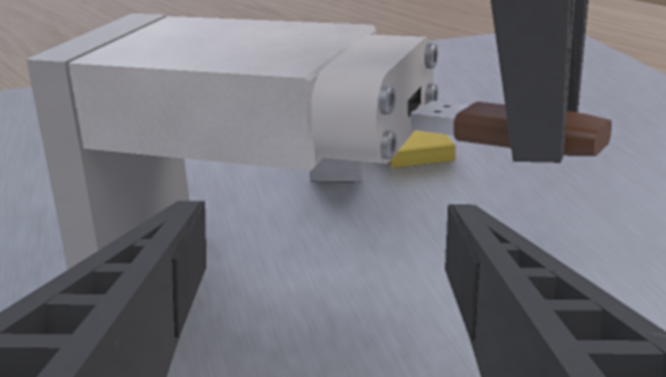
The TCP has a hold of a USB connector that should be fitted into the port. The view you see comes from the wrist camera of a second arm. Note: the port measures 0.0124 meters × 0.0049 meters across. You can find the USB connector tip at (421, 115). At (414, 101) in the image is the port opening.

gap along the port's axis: 3 mm
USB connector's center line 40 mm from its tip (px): (578, 134)

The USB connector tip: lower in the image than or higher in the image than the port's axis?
lower

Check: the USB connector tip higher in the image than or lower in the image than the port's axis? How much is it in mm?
lower, 3 mm
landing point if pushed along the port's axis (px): (411, 114)
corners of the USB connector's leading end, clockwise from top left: (410, 112), (431, 100), (431, 117), (410, 130)

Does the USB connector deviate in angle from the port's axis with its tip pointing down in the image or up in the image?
up

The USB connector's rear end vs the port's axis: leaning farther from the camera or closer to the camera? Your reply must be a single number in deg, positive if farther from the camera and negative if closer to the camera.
-10

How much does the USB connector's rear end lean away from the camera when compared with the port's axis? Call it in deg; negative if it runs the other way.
-10

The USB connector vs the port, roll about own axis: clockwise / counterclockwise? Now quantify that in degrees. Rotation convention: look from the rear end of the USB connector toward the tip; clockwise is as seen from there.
clockwise, 3 degrees
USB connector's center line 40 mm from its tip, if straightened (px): (585, 127)
